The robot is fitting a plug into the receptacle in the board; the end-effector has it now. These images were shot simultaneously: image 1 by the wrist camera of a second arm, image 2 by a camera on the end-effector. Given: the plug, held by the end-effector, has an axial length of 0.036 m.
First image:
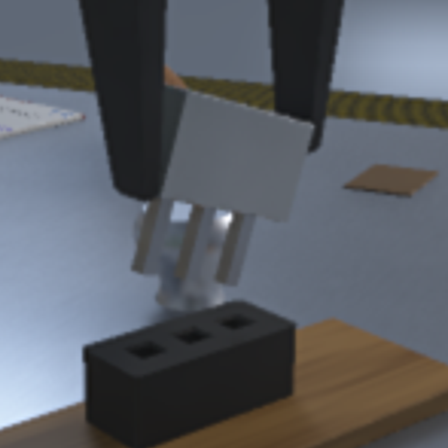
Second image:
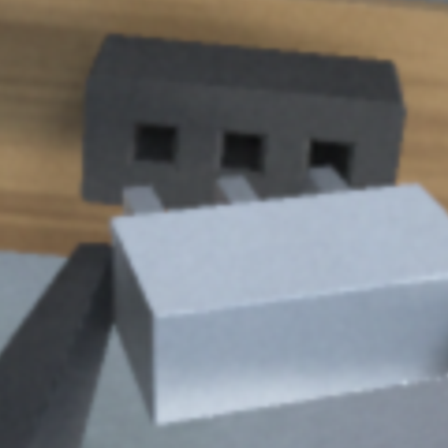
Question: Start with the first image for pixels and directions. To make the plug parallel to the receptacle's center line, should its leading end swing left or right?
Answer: right
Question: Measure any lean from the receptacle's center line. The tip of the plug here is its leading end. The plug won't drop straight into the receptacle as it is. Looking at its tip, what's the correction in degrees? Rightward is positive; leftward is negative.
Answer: +14°
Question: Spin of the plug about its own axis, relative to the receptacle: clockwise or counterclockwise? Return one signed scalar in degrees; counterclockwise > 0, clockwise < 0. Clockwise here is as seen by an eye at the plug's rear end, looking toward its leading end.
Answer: 3
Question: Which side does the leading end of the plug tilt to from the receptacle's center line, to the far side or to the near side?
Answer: near side
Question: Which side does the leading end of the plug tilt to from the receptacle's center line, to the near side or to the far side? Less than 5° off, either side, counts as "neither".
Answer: near side
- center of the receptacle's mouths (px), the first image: (191, 335)
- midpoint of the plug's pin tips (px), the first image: (185, 278)
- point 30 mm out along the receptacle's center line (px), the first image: (192, 196)
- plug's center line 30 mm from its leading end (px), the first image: (223, 134)
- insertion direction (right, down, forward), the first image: [0.01, 0.91, 0.41]
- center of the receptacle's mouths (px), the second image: (240, 154)
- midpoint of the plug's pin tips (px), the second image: (228, 190)
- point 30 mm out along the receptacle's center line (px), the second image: (230, 262)
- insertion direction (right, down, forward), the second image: [0.02, -0.39, 0.92]
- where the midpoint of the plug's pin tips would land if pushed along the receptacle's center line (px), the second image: (233, 149)
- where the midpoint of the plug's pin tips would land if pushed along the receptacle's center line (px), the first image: (185, 335)
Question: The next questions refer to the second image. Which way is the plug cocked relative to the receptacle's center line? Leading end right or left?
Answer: left
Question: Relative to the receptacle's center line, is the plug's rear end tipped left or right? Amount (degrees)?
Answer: right, 19°
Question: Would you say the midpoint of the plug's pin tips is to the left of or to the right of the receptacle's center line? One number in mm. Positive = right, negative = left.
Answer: -1
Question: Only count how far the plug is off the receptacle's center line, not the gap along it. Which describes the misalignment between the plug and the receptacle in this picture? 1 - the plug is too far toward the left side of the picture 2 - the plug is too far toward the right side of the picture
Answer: 1
